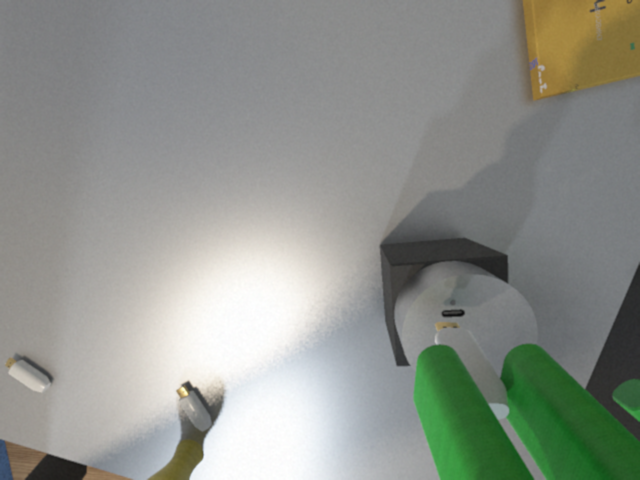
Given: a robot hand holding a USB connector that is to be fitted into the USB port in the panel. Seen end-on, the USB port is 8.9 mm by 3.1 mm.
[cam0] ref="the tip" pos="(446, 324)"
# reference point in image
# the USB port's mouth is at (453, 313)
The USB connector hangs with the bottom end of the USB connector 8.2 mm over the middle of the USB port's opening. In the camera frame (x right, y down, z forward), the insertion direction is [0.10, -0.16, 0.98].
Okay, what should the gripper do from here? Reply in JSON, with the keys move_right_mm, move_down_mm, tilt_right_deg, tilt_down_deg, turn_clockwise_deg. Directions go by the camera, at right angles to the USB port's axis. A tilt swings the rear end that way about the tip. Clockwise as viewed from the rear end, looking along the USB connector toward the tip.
{"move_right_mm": 4.9, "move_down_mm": -1.1, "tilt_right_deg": -2, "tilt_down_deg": -11, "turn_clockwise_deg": -6}

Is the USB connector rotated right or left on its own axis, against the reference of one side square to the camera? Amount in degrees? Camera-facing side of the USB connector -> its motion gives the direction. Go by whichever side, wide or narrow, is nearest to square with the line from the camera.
Right, 29°
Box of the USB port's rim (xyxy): [441, 309, 464, 317]
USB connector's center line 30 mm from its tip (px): (481, 392)
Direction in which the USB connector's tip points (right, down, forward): [0.07, -0.35, 0.93]
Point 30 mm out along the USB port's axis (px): (487, 354)
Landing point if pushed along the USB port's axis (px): (439, 315)
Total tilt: 11°
